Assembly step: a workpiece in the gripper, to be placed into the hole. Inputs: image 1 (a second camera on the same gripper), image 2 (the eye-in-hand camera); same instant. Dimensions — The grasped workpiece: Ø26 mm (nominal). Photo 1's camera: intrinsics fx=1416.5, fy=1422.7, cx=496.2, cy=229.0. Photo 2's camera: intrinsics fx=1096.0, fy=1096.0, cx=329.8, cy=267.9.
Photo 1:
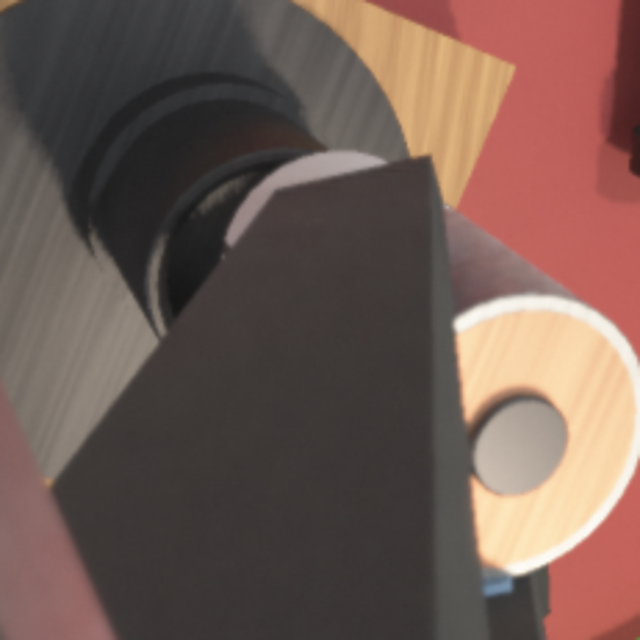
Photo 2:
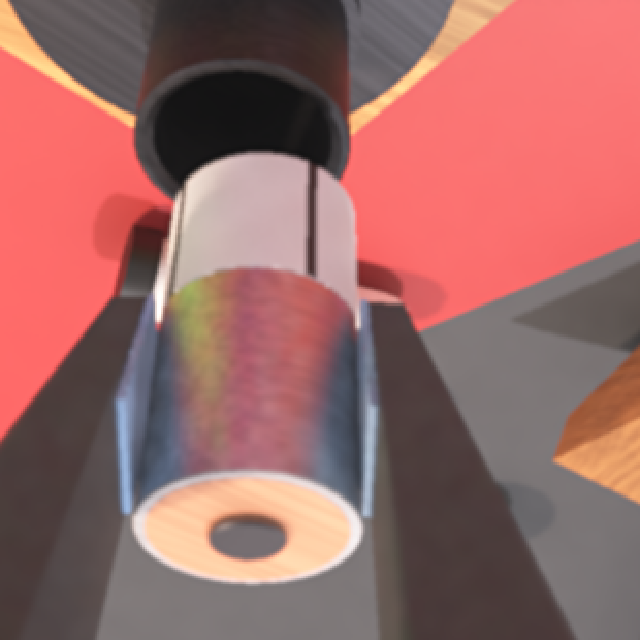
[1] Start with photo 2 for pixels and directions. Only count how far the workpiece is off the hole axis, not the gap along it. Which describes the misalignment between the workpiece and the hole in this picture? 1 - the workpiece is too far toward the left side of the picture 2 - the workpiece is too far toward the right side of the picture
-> 2
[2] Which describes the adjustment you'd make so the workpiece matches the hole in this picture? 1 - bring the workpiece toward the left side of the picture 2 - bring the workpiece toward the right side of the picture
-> 1
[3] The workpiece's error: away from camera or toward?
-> Away from the camera.
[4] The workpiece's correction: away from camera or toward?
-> Toward the camera.
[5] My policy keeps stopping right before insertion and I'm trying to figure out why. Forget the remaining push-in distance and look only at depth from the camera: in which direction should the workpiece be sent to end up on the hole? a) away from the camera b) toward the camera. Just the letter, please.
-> b
